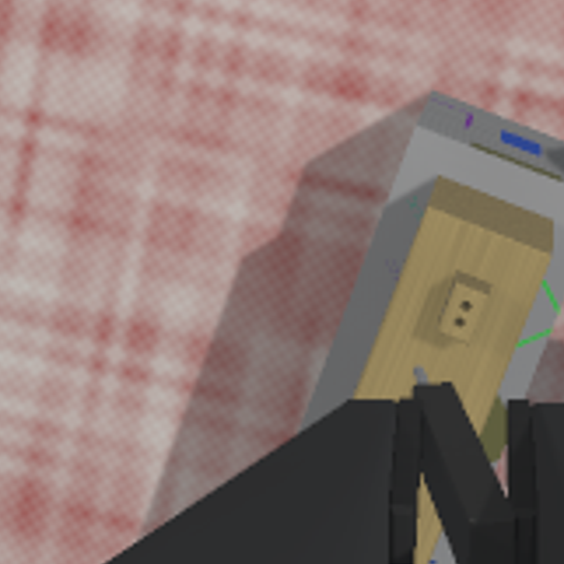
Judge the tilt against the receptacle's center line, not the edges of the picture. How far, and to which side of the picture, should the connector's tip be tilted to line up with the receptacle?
17° to the right
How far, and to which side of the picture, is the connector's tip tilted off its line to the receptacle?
17° to the left
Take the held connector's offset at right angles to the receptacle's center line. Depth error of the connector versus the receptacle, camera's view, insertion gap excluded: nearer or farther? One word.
nearer
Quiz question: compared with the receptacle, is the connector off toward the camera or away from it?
Toward it
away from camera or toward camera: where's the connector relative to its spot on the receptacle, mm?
toward camera, 17.5 mm
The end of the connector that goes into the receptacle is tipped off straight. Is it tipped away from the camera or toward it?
toward
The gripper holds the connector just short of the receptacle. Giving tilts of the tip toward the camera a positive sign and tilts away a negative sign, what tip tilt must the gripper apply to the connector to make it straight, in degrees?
-2°
